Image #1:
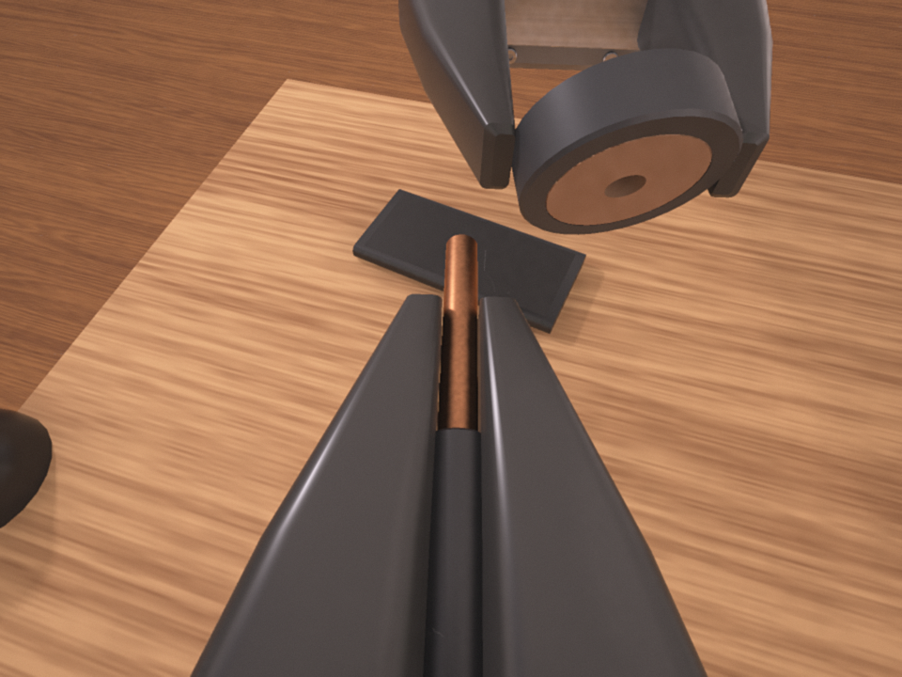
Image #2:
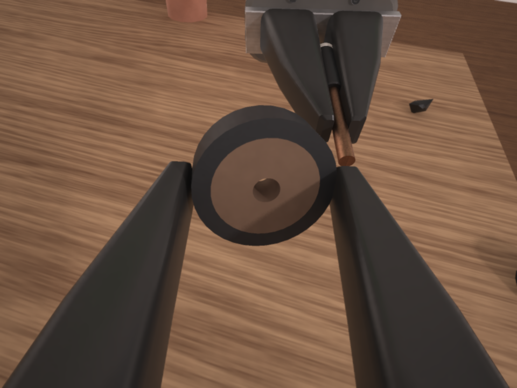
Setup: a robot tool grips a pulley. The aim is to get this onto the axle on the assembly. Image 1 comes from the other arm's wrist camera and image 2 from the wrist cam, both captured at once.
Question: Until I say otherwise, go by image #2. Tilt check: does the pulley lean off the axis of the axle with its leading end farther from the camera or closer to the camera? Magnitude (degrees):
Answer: farther, 20 degrees

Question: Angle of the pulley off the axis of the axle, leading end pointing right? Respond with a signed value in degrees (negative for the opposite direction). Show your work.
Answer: Leading end at [259, 170]
10 mm back along its center line: [264, 185]
If it were straight, that would be at [258, 194]
The difference has a component of 8.0 px right
At about 3.21 px/mm, that's 8.0 / 3.21 = 2.5 mm
Its tail end leans asin(2.5 / 10) = 14° that way, so its leading end points left
Answer: -14

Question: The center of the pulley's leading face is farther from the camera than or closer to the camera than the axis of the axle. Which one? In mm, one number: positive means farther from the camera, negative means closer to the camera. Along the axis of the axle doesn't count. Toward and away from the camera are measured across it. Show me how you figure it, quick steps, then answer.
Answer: Image #2: leading end at [259, 170], axle at [346, 161]
Image #1: leading end at [625, 186], axle at [461, 246]
Let g be the gap along the axis, d the offset away from image #2's camera, and s the offset to the right in image #2
s ≈ -30.6 mm
In image #2 it looks -3.5 mm out along the axis: 0.76 g + 0.64 d + 0.11 s = -3.5
In image #1 it looks 12.6 mm out along the axis: 0.68 g - 0.71 d + 0.17 s = 12.6
Solving: g = 11.6 mm, d = -14.0 mm
Answer: -14.0

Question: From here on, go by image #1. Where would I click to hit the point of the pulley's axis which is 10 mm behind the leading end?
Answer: [614, 144]

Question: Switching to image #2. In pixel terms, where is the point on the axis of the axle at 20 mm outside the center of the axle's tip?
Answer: [356, 205]

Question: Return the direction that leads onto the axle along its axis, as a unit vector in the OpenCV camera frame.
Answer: [0.02, -0.81, 0.58]

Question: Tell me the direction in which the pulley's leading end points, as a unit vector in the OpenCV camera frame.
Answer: [-0.16, -0.53, 0.83]

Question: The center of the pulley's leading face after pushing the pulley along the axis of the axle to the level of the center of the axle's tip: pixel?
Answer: [260, 145]

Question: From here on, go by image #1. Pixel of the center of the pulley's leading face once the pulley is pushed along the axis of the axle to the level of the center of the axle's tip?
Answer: [636, 224]

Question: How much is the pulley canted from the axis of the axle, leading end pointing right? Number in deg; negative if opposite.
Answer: 4

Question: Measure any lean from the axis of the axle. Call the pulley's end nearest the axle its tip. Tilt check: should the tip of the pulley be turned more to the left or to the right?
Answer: left
